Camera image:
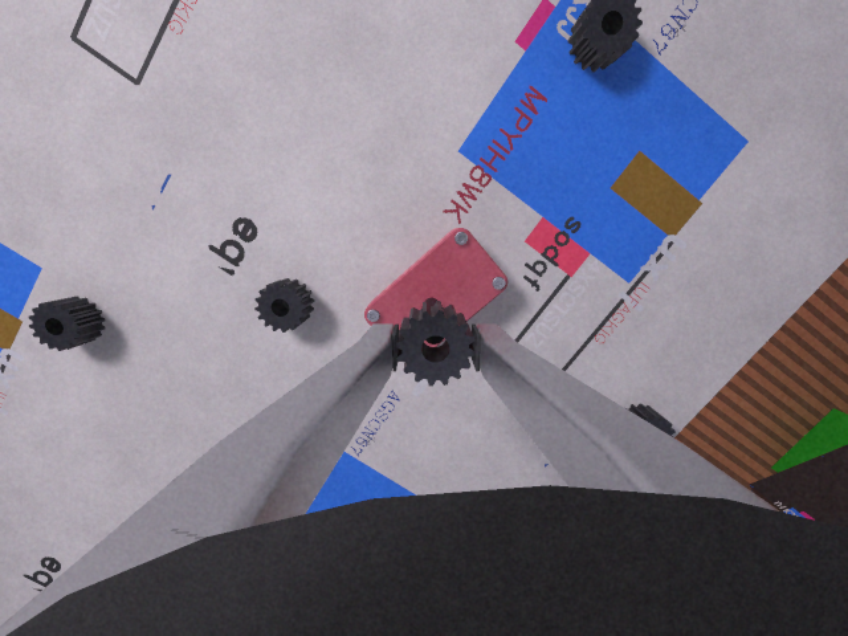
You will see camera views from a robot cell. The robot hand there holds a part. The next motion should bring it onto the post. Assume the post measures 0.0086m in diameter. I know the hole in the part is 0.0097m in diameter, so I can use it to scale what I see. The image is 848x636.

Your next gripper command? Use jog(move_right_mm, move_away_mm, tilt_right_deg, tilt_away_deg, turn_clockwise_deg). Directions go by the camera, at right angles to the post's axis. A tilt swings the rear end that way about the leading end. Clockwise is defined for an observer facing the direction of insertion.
jog(0.0, 0.0, 0, 0, 0)
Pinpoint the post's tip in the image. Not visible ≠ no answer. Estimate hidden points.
(434, 334)
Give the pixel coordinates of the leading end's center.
(434, 335)
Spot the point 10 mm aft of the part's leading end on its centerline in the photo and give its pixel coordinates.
(435, 343)
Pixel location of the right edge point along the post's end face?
(445, 333)
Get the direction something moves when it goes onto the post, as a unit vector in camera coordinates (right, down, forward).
[0.00, -0.24, 0.97]
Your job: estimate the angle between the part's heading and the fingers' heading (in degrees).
0
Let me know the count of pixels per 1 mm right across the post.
2.6
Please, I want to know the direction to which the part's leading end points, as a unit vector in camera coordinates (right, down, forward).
[0.00, -0.24, 0.97]
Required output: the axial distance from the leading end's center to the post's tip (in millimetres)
2
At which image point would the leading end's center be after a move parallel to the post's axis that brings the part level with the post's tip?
(434, 334)
